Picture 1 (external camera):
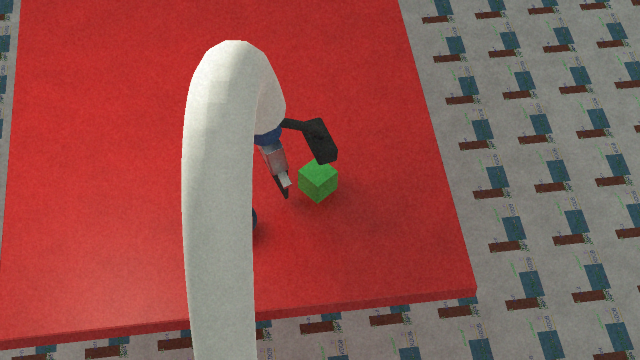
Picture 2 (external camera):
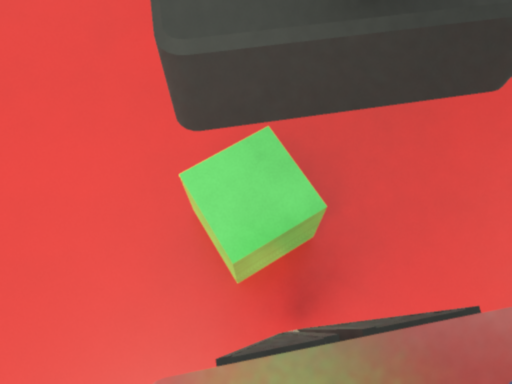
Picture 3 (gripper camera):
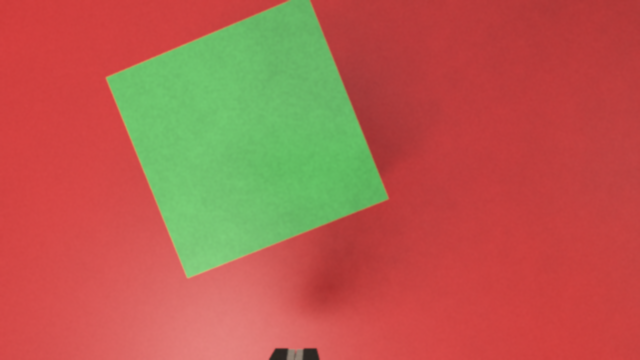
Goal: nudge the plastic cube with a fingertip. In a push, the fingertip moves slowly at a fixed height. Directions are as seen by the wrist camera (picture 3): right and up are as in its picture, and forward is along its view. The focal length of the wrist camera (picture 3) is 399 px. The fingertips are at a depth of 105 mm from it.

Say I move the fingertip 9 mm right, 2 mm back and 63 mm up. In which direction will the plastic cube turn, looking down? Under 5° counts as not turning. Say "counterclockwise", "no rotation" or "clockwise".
counterclockwise

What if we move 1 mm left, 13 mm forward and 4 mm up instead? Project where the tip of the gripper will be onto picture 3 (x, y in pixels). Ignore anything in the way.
(296, 322)
